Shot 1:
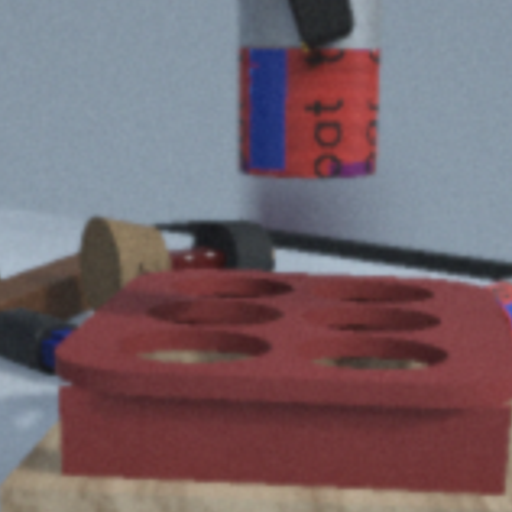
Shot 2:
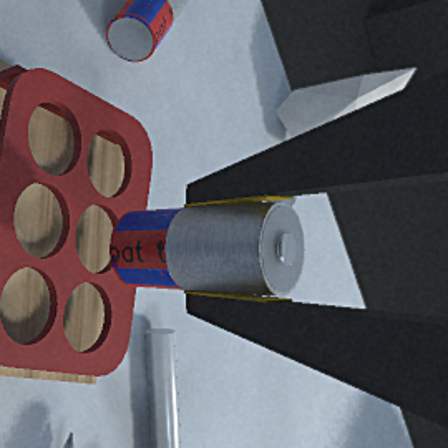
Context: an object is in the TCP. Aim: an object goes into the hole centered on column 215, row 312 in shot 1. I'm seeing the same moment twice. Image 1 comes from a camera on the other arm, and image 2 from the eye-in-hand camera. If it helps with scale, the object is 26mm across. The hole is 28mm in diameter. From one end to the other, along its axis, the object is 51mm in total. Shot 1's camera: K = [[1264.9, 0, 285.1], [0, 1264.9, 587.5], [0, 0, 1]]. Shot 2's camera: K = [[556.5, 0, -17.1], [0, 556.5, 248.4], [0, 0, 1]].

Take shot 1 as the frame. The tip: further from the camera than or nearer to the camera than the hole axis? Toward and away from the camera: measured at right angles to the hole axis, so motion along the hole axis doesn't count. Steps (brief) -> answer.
Shot 1: tip at (307, 173), hole at (215, 312)
Shot 2: tip at (134, 248), hole at (43, 220)
Let g be the gap along the axis, d the offset away from shot 1's camera, and s the offset to the right in shot 1
s ≈ 17.4 mm
In shot 1 it looks 25.9 mm out along the axis: 0.98 g + 0.18 d - 0.01 s = 25.9
In shot 2 it looks 11.5 mm across the axis (down is positive): -0.98 d + 0.19 s = 11.5
Solving: g = 28.1 mm, d = -8.4 mm
Final answer: Nearer

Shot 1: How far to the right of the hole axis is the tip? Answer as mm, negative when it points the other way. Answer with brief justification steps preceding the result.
Tip at (307, 173), hole at (215, 312)
Gap along the axis ≈ 28.0 mm
Pushed straight in, it lands at (302, 322)
Its miss has a component of 87.0 px to the right
Scale that way ≈ 5.0 px/mm
Offset = 87.0 / 5.0 = 17.4 mm
Final answer: 17.4

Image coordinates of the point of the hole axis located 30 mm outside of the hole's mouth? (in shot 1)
(216, 156)

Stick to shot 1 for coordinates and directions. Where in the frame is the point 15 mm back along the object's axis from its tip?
(308, 87)

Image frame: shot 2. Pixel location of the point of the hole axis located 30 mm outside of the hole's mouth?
(107, 216)

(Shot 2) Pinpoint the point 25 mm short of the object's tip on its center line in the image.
(200, 248)

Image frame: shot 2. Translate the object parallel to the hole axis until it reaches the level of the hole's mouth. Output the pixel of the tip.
(74, 248)
